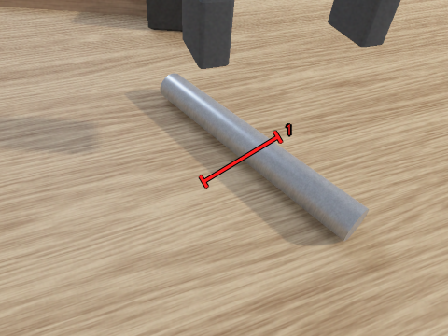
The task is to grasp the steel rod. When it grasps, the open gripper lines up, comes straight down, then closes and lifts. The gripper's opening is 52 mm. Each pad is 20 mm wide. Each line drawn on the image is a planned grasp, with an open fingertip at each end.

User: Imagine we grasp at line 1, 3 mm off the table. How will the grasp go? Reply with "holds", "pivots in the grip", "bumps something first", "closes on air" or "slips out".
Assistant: holds
